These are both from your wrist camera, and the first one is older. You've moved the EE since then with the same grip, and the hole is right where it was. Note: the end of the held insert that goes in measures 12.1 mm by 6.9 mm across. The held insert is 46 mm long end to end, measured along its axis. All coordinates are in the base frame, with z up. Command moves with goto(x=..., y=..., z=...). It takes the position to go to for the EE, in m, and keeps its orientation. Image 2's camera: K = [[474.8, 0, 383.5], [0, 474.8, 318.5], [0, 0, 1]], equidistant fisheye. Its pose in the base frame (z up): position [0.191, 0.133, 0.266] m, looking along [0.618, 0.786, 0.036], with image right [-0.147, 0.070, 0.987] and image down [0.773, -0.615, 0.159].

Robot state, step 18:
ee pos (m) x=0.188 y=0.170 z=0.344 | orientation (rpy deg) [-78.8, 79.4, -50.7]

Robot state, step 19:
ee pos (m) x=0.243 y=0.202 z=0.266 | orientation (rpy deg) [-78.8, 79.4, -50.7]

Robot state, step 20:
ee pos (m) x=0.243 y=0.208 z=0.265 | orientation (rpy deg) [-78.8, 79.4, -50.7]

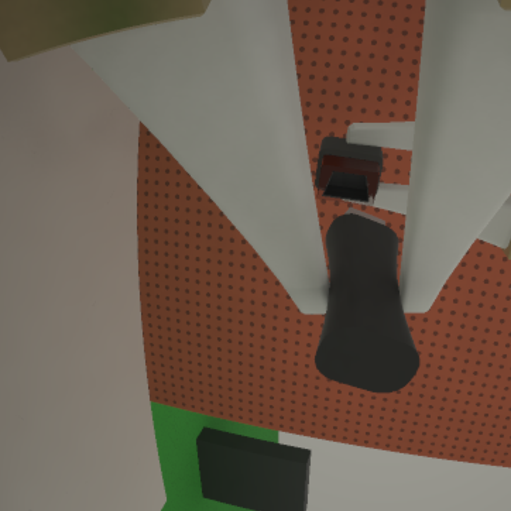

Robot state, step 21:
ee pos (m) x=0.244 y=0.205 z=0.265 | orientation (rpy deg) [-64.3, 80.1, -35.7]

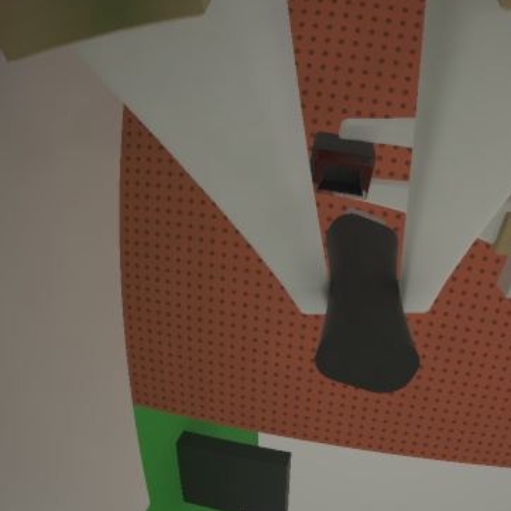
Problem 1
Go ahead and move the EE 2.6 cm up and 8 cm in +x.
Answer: goto(x=0.324, y=0.205, z=0.291)
